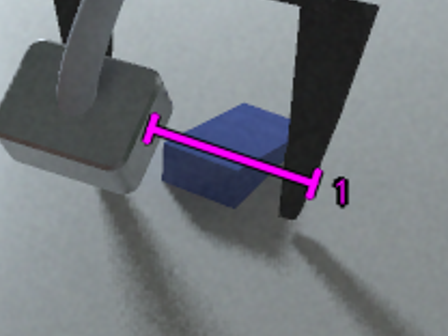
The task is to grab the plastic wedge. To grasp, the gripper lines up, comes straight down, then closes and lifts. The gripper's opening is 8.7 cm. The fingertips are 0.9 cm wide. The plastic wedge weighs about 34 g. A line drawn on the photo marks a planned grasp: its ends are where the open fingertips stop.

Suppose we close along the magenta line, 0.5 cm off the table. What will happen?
It's held firmly, and lifts cleanly.
